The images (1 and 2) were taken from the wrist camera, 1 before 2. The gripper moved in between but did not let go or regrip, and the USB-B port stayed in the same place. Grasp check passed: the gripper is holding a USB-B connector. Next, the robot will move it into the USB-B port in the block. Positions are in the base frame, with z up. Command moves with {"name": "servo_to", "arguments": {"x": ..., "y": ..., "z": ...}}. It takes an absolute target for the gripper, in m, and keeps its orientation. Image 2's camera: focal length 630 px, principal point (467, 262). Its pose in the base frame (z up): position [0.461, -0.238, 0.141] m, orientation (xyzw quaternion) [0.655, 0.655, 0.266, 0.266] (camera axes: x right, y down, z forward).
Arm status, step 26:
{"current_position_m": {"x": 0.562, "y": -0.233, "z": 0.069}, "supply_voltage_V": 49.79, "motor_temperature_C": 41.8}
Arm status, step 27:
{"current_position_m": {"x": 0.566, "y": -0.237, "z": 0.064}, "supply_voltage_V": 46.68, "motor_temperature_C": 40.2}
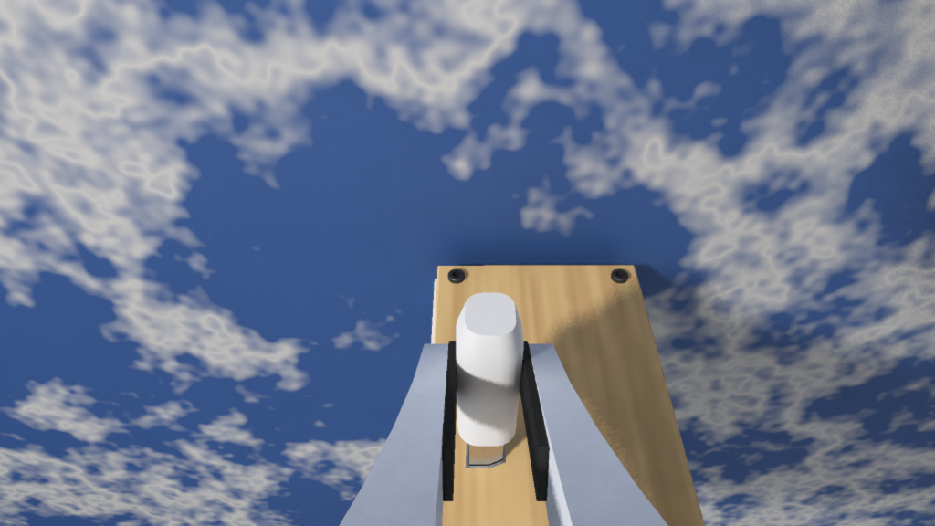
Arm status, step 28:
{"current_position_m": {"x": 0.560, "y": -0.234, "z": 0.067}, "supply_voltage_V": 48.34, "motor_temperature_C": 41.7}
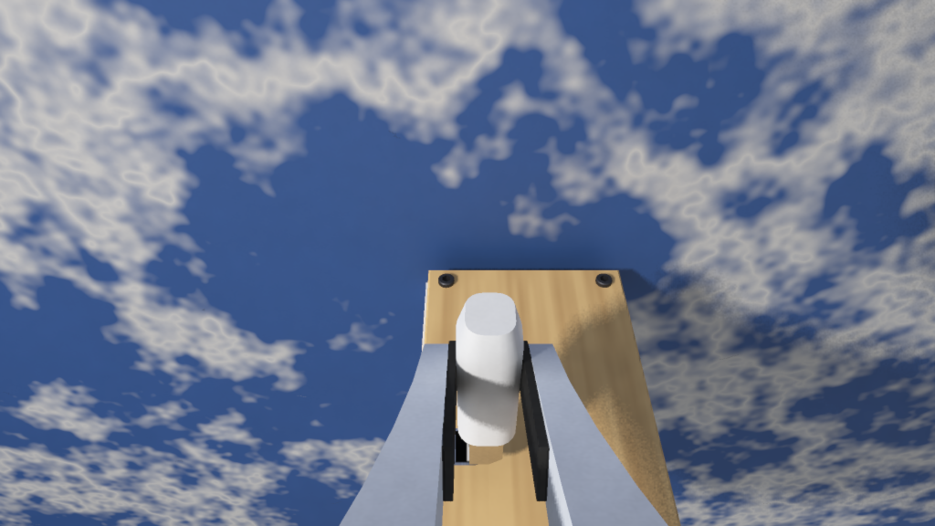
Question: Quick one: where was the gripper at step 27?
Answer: {"x": 0.566, "y": -0.237, "z": 0.064}
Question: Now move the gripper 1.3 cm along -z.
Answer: {"name": "servo_to", "arguments": {"x": 0.560, "y": -0.234, "z": 0.054}}
